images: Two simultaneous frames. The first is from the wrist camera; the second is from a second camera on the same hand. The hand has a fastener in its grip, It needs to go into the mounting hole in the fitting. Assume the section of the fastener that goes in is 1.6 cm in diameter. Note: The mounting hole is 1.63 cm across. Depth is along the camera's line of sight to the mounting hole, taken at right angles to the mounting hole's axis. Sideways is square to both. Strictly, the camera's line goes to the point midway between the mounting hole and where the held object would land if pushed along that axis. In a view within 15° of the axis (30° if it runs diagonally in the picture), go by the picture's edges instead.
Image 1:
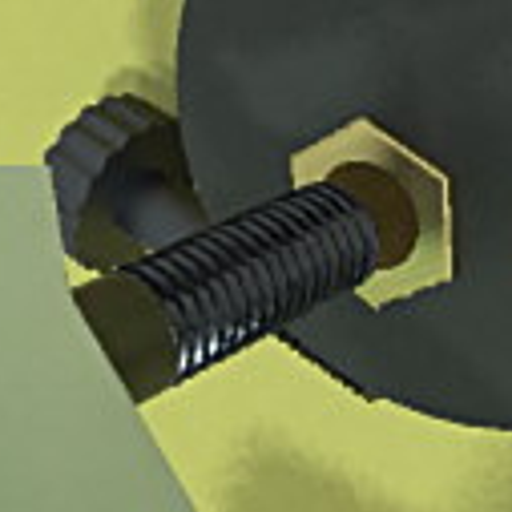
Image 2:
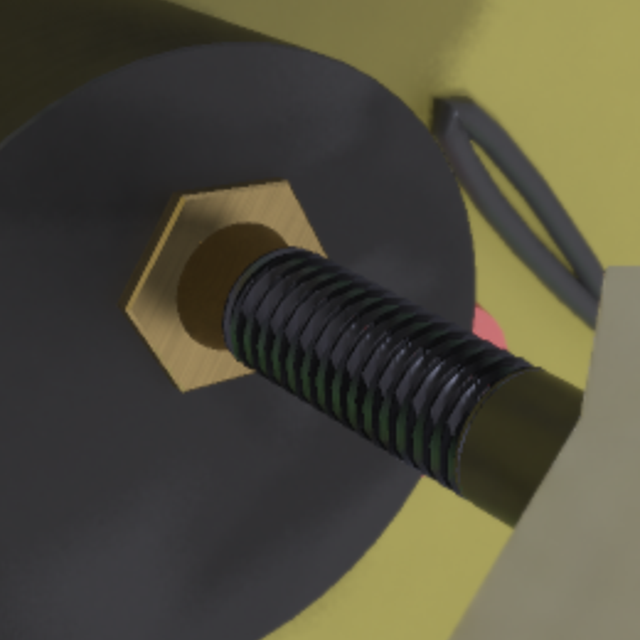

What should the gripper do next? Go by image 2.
It's lined up and straight, so push it straight in.
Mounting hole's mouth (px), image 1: [366, 216]
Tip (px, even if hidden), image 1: [332, 234]
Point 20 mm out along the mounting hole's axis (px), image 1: [273, 265]
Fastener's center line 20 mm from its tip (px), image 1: [235, 282]
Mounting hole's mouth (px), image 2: [237, 286]
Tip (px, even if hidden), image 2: [277, 307]
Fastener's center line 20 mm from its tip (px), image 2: [390, 370]
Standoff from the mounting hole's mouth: 7.7 mm
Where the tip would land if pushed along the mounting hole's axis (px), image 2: [237, 286]
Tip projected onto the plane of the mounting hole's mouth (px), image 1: [366, 216]
